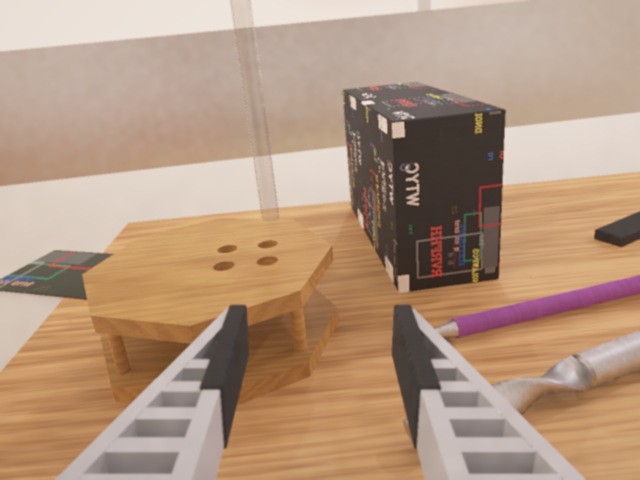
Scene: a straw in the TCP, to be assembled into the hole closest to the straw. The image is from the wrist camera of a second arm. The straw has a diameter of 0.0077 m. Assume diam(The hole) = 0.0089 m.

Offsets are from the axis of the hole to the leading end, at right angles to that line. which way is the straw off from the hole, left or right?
right

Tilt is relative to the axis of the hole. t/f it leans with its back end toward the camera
true

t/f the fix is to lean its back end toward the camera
false

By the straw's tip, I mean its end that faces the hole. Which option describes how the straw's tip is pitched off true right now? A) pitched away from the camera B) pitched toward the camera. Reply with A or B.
A
